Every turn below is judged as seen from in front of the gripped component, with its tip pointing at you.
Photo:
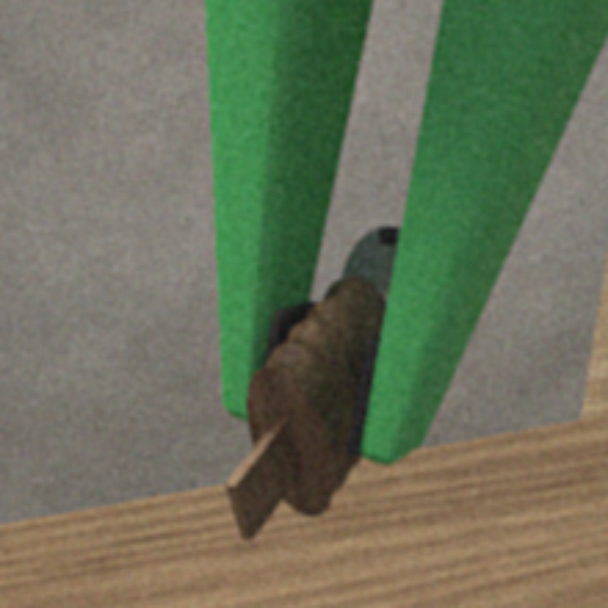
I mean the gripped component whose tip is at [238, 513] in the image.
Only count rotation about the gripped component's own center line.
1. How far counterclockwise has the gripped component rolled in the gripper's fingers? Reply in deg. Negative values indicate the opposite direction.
11
